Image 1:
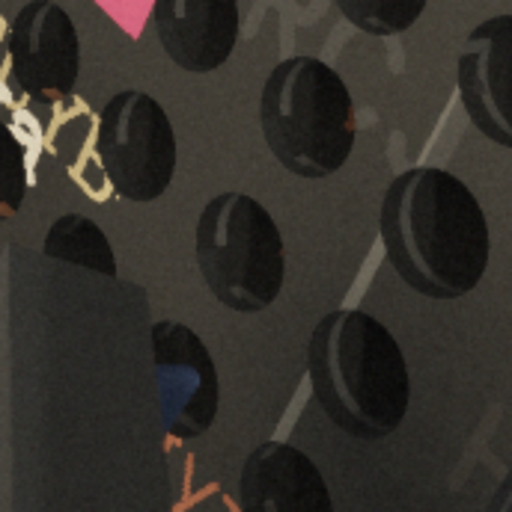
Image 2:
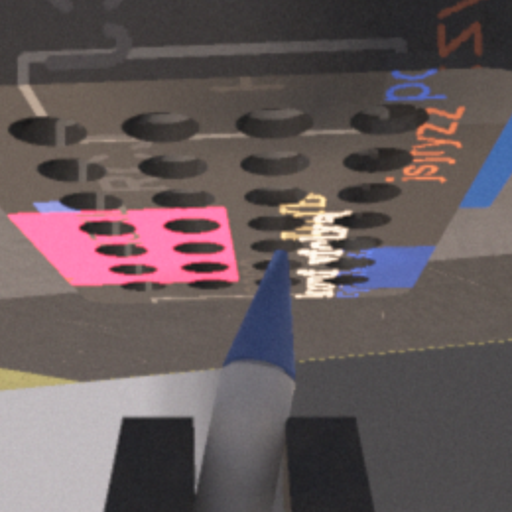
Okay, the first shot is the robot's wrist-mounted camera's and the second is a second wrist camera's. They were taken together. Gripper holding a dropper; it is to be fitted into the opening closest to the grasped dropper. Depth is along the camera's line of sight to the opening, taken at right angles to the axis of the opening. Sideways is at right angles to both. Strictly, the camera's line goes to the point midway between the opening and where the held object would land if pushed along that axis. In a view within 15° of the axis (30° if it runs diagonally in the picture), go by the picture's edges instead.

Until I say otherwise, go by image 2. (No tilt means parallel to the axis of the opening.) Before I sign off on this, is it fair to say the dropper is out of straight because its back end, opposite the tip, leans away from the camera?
No

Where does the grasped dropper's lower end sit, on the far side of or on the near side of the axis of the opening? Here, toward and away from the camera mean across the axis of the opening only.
Far side

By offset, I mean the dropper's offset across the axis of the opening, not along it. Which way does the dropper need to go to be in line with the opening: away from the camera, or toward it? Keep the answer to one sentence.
It needs to go toward the camera.

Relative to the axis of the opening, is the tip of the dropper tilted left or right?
Right

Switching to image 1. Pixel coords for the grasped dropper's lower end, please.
(188, 378)

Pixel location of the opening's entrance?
(357, 373)

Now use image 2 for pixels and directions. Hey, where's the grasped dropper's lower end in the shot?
(281, 253)

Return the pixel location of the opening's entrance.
(274, 124)

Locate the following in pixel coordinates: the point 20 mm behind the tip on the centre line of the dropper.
(255, 390)

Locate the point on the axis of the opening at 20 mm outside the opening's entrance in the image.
(277, 273)

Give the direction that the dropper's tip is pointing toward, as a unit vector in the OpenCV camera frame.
[0.18, -0.93, 0.33]

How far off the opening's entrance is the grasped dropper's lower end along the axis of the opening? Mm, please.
16.2 mm

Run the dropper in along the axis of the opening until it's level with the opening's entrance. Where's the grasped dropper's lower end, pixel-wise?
(279, 136)

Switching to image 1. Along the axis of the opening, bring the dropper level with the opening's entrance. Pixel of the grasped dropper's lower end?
(318, 341)

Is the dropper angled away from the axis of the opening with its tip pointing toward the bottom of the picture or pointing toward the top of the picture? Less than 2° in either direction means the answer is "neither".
Up

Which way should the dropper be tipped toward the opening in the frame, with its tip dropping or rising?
dropping
